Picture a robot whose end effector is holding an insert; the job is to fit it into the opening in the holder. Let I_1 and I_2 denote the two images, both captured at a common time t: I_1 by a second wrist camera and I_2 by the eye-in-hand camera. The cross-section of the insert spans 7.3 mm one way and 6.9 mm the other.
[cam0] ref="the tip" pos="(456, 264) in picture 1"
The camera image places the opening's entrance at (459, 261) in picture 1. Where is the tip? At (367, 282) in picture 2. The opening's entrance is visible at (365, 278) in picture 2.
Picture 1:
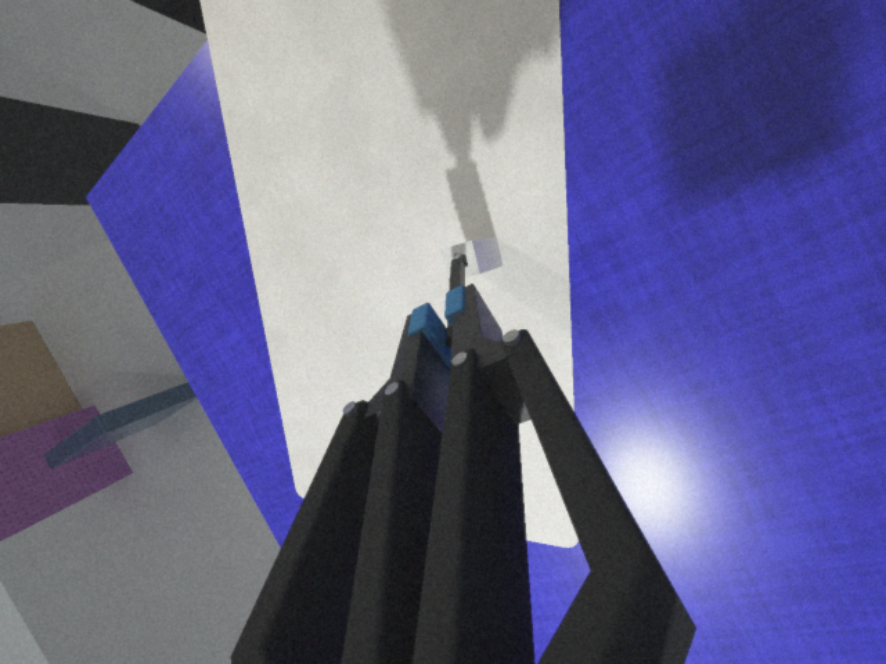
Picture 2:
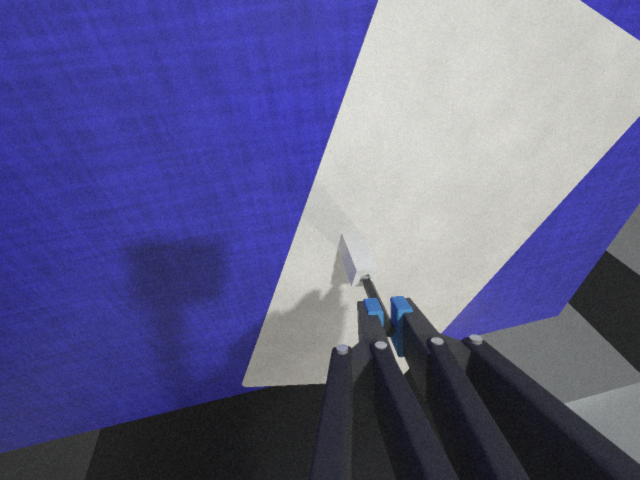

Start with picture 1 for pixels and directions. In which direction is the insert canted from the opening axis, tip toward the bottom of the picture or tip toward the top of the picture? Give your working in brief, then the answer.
Tip at (456, 264)
20 mm back along its center line: (456, 283)
If it were straight, that would be at (440, 268)
The difference has a component of 18.5 px toward the bottom of the picture
At about 2.28 px/mm, that's 18.5 / 2.28 = 8.1 mm
Its tail end leans asin(8.1 / 20) = 24° that way, so its tip points toward the top of the picture
Final answer: Up
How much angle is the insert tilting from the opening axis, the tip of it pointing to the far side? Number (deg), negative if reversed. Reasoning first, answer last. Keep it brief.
Tip at (456, 264)
20 mm back along its center line: (456, 283)
If it were straight, that would be at (440, 268)
The difference has a component of 9.8 px to the near side
At about 2.08 px/mm, that's 9.8 / 2.08 = 4.7 mm
Its tail end leans asin(4.7 / 20) = 14° that way, so its tip points to the far side
Final answer: 14
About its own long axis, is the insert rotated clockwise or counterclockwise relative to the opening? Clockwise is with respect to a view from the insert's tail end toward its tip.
Counterclockwise
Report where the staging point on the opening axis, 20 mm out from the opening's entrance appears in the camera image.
(444, 265)
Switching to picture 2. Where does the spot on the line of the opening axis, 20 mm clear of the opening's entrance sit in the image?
(374, 300)
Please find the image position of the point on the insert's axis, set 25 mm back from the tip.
(373, 297)
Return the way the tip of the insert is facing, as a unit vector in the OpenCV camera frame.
[-0.03, -0.24, 0.97]
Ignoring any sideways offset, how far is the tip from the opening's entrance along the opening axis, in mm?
4.6 mm
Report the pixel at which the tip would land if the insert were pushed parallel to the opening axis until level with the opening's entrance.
(365, 277)
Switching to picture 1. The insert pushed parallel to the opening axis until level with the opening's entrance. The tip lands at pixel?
(460, 263)
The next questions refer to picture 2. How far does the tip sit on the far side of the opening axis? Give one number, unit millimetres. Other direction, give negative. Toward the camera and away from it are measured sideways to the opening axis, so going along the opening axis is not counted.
-0.8
